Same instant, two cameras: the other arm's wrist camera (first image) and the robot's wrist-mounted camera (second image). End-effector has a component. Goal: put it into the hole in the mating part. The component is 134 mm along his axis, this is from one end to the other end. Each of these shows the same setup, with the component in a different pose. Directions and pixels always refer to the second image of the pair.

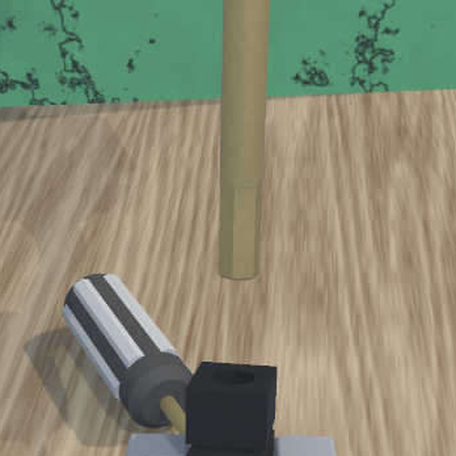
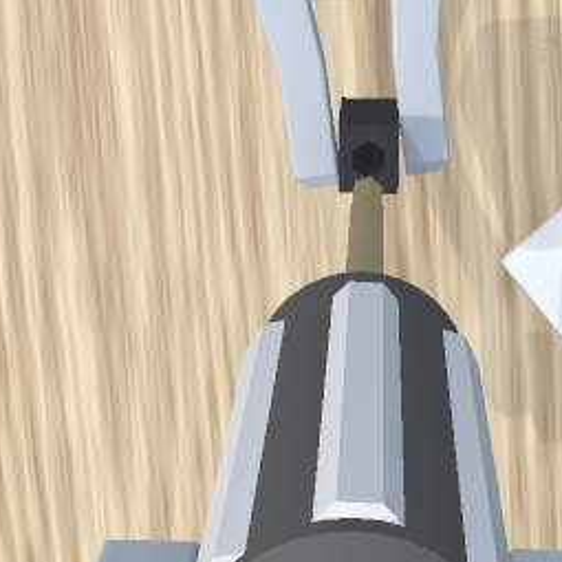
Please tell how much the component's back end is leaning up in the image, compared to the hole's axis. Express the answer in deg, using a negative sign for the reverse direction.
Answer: -1

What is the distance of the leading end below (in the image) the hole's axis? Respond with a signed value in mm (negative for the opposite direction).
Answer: 2
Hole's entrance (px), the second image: (368, 159)

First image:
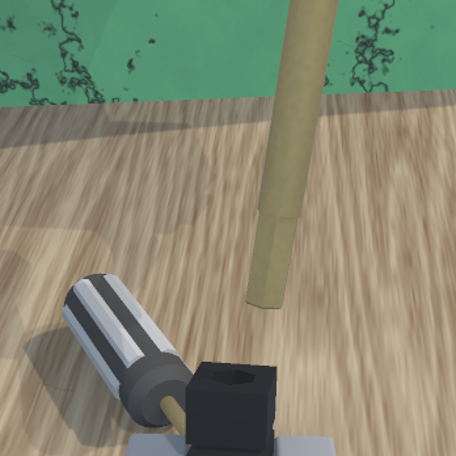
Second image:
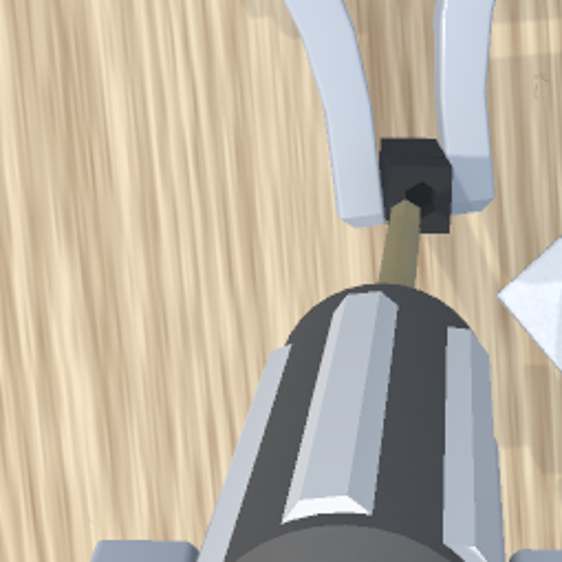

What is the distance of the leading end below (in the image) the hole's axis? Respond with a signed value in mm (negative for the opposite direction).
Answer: 0
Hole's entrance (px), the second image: (421, 200)

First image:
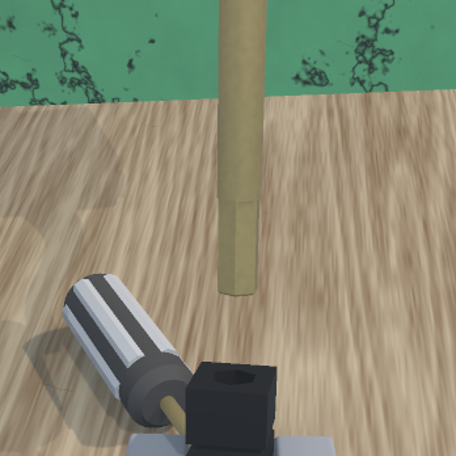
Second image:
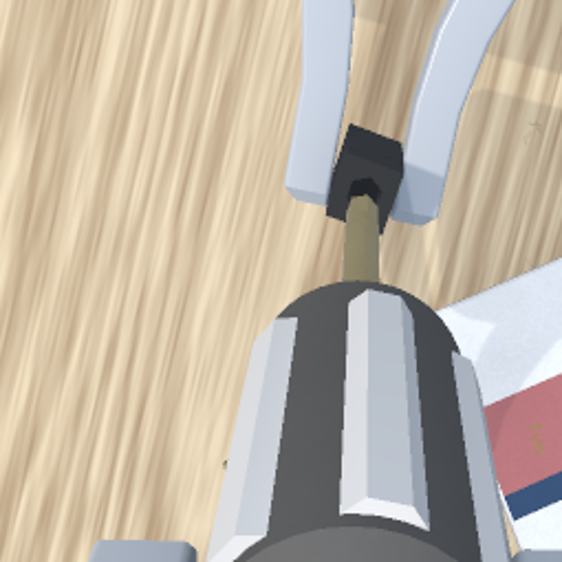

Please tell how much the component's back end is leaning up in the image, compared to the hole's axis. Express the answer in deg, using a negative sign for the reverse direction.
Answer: 1

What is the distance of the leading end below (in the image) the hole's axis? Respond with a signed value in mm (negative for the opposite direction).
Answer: 0
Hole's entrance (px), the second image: (364, 194)

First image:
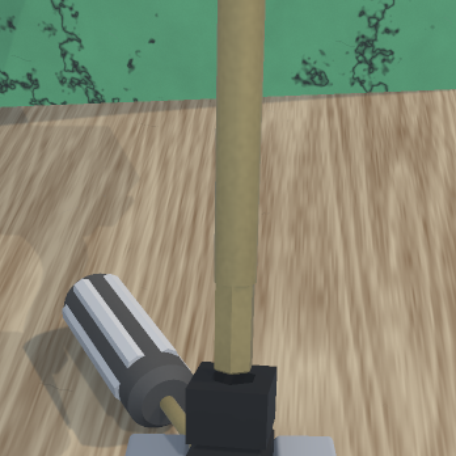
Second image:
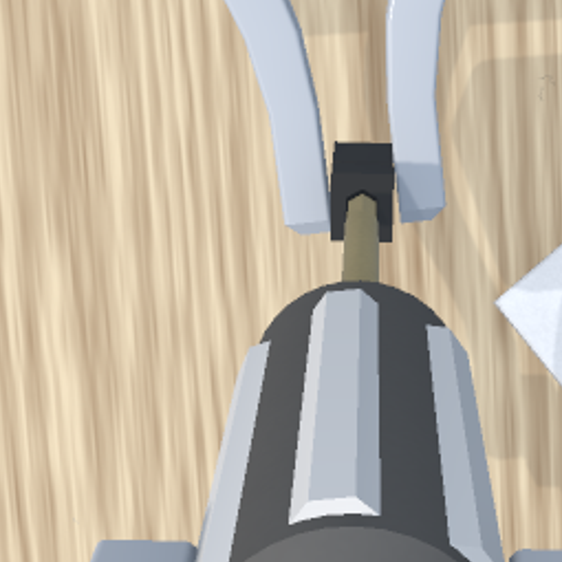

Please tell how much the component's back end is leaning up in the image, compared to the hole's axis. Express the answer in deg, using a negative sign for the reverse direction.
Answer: 0

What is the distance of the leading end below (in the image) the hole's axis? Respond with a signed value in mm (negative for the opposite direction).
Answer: 0
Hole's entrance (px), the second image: (362, 208)
